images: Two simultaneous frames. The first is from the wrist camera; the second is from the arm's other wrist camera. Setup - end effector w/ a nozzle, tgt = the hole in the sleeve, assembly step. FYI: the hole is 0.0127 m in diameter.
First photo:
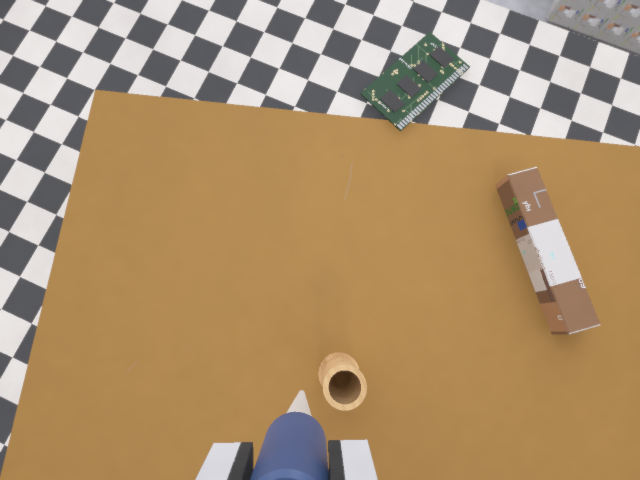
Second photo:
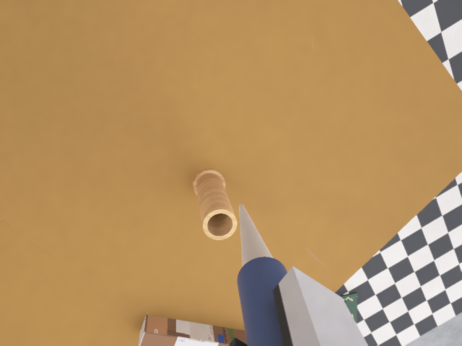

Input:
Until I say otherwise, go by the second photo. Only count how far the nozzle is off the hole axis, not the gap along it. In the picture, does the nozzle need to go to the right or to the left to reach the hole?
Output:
It needs to go to the left.

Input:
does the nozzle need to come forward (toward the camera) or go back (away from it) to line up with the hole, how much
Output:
back, 11 mm

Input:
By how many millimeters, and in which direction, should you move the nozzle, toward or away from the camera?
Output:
11 mm away from the camera

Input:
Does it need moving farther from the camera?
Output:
Yes.

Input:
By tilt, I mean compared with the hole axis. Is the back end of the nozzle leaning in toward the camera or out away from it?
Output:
toward

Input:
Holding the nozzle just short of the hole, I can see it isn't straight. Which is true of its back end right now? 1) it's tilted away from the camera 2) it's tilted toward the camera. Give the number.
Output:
2

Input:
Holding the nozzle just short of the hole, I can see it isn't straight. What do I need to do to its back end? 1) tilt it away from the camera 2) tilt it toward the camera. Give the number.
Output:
1

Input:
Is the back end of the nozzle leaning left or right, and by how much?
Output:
Left, 4°

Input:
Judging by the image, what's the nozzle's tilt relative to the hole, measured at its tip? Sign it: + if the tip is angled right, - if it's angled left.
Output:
4°

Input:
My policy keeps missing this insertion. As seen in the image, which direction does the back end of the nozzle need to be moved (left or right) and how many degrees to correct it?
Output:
Right, 4 degrees
